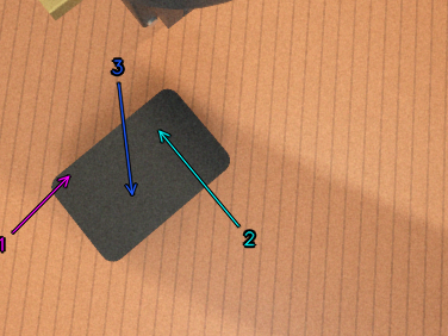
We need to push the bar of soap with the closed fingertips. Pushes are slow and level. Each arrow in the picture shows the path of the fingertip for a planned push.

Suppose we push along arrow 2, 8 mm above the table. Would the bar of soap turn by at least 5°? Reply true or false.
true

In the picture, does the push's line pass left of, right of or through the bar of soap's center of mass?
Right of it

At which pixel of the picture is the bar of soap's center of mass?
(143, 172)

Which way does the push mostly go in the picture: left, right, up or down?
up

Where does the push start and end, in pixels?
From (238, 226) to (159, 131)
